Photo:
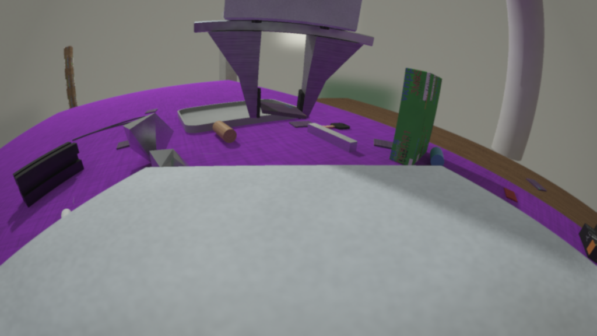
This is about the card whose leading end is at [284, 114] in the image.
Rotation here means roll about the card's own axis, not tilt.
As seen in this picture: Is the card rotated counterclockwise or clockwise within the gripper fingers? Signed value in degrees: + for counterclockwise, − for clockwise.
-7

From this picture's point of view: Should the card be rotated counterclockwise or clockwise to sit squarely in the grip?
Counterclockwise

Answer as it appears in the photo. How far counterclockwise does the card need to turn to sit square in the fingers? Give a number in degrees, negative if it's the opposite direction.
+7
